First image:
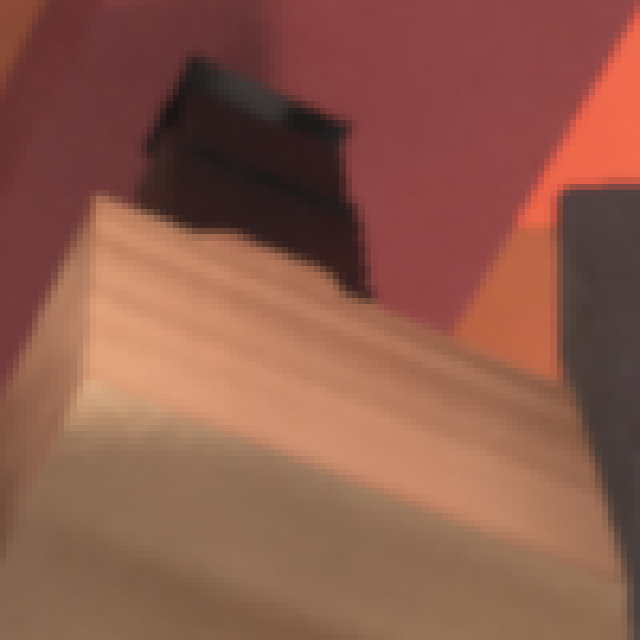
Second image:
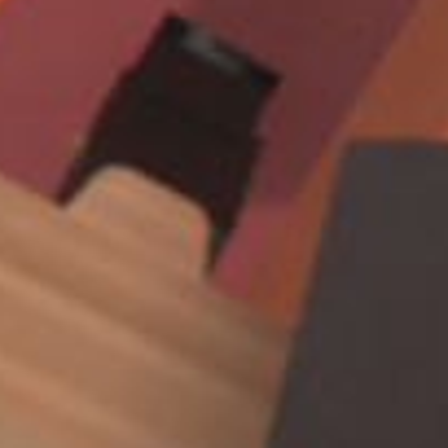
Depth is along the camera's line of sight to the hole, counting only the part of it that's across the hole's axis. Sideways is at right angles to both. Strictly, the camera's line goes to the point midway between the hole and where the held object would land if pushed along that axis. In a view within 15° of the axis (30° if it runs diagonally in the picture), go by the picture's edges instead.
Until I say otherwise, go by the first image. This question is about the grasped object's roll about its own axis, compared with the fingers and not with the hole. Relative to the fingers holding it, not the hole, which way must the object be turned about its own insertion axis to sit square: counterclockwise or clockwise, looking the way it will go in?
Counterclockwise

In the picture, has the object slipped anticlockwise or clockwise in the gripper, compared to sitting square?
clockwise

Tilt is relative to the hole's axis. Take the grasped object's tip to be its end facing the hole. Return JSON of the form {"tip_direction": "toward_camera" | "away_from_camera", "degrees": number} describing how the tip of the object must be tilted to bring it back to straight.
{"tip_direction": "toward_camera", "degrees": 5}

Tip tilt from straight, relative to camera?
5° away from the camera.
